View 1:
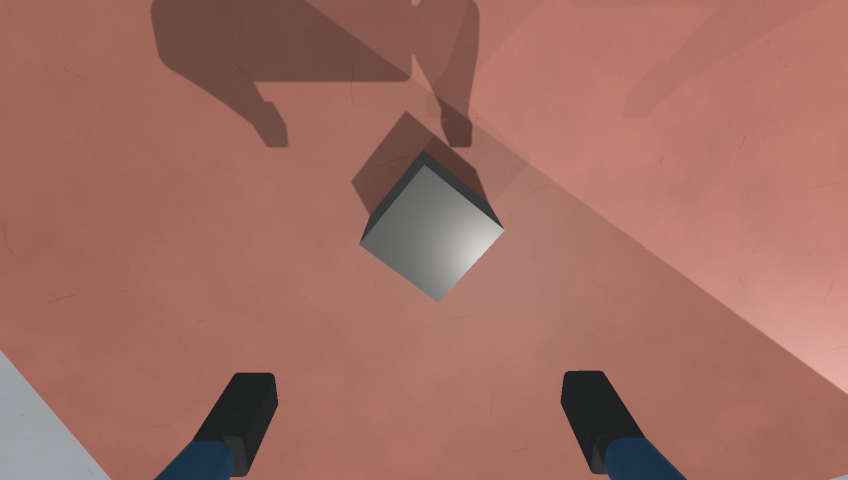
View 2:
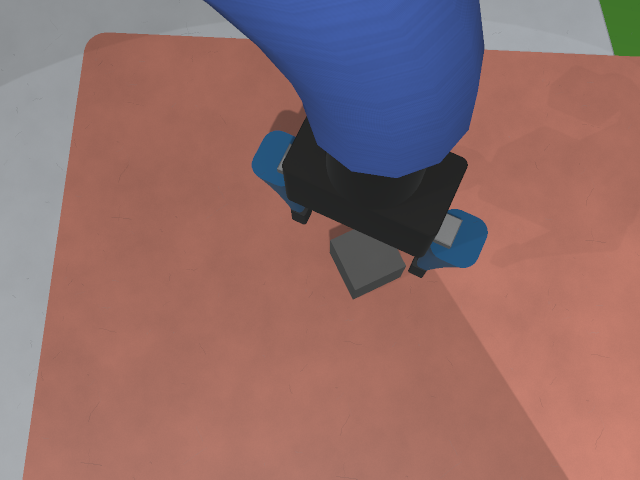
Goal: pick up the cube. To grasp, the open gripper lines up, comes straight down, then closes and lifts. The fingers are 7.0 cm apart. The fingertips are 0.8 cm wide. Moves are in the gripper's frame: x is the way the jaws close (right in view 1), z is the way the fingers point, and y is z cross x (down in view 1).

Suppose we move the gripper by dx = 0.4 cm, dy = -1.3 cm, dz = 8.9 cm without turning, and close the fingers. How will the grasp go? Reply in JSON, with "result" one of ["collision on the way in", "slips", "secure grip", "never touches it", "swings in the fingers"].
{"result": "secure grip"}

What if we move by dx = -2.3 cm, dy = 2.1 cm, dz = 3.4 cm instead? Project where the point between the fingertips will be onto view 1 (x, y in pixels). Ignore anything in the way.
[352, 374]

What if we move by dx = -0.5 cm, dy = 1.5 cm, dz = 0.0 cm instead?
[399, 438]

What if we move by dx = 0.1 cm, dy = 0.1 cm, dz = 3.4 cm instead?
[421, 321]

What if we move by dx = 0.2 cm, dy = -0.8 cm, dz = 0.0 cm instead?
[429, 361]

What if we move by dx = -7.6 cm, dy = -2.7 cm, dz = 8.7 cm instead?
[234, 197]

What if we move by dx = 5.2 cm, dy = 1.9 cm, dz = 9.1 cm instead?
[533, 292]

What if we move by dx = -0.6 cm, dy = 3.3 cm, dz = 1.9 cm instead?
[401, 435]

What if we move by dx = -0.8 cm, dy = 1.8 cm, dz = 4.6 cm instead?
[398, 345]
